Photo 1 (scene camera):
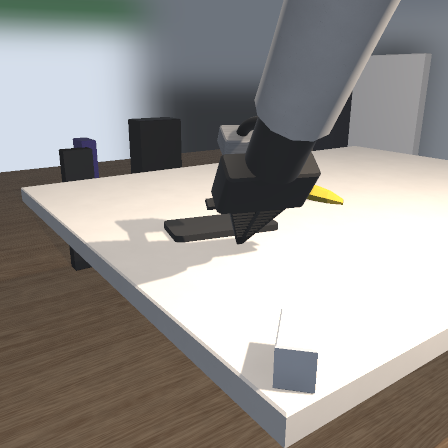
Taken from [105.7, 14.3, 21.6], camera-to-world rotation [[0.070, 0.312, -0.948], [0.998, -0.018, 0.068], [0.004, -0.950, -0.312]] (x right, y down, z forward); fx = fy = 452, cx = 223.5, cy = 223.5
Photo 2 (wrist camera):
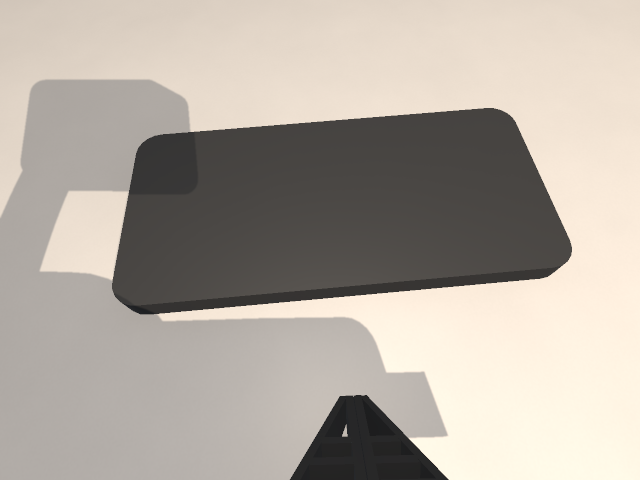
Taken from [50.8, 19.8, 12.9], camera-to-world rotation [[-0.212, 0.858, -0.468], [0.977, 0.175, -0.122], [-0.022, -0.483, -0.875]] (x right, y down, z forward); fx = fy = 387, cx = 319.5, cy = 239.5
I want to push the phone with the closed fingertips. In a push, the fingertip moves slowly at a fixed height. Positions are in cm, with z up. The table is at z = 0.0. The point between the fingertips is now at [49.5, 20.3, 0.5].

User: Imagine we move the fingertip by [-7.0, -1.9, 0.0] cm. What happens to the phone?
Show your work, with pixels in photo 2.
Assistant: The push goes from [353, 407] to [336, 203].
In photo 2, it goes mostly up.
The center of mass is at [335, 200].
The push's line passes through the center of mass.
Pushing up, through the center of mass, slides it with almost no turn.
Answer: It slides along with almost no turn.
